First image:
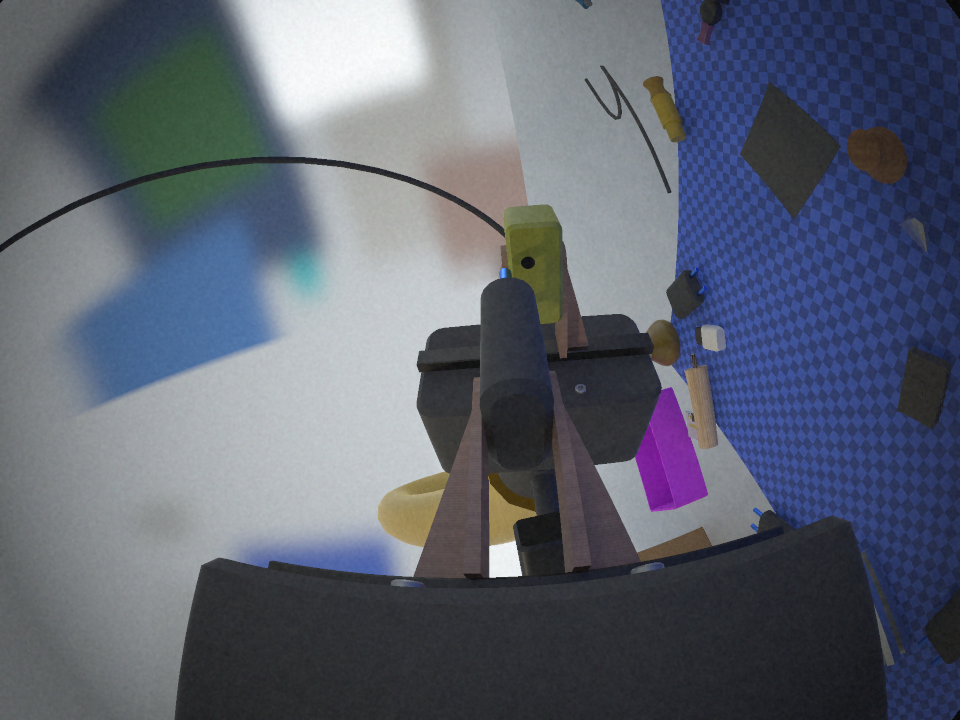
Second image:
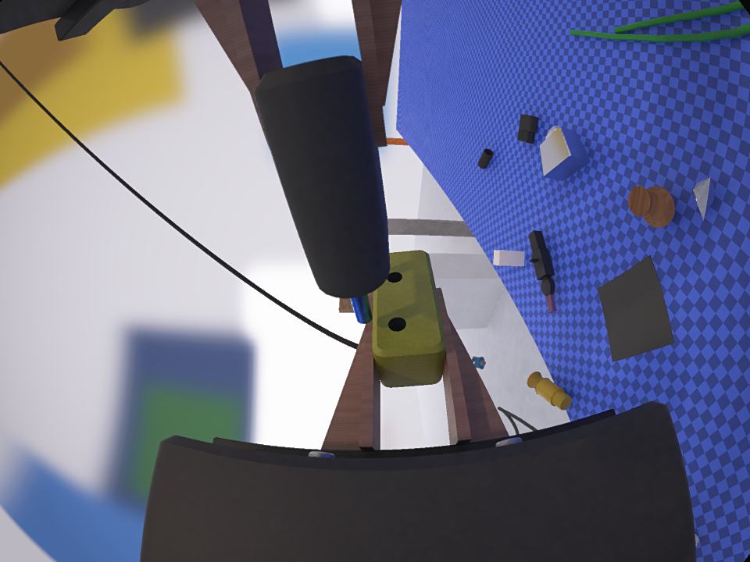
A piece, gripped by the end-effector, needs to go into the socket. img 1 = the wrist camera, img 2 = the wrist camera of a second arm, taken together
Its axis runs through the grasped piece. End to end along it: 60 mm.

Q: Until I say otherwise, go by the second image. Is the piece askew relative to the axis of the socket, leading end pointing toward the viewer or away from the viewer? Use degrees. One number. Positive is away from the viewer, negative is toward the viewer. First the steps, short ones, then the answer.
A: Leading end at (365, 292)
50 mm back along its center line: (326, 110)
If it were straight, that would be at (325, 109)
The difference has a component of 0.9 px toward the viewer
At about 0.71 px/mm, that's 0.9 / 0.71 = 1.3 mm
Its back end leans asin(1.3 / 50) = 1° that way, so its leading end points away from the viewer
=> 1
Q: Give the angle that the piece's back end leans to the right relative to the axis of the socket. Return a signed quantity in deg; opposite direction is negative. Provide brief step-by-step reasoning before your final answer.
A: Leading end at (365, 292)
50 mm back along its center line: (326, 110)
If it were straight, that would be at (325, 109)
The difference has a component of 1.0 px to the right
At about 5.24 px/mm, that's 1.0 / 5.24 = 0.2 mm
Its back end leans asin(0.2 / 50) = 0° that way
=> 0
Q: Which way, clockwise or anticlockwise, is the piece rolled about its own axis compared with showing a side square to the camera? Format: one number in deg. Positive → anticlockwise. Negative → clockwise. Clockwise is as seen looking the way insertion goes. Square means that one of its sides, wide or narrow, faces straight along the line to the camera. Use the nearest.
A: -11
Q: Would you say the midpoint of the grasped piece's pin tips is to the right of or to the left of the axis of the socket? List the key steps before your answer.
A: Leading end at (365, 292), socket at (395, 298)
Gap along the axis ≈ 4.4 mm
Pushed straight in, it lands at (368, 302)
Its miss has a component of 28.1 px to the left
Scale that way ≈ 3.4 px/mm
Offset = 28.1 / 3.4 = 8.3 mm
=> left
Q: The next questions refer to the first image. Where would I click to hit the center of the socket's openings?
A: (529, 285)
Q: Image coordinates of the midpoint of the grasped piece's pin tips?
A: (507, 295)
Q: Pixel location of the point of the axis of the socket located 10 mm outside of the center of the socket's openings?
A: (532, 300)
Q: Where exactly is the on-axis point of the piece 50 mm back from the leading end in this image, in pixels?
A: (517, 406)
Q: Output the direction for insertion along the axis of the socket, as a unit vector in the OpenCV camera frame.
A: [0.03, -0.68, 0.73]
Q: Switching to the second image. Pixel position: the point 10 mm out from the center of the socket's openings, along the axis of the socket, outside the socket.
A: (392, 273)
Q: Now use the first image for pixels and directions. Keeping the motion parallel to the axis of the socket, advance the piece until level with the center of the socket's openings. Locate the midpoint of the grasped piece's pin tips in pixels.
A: (507, 289)
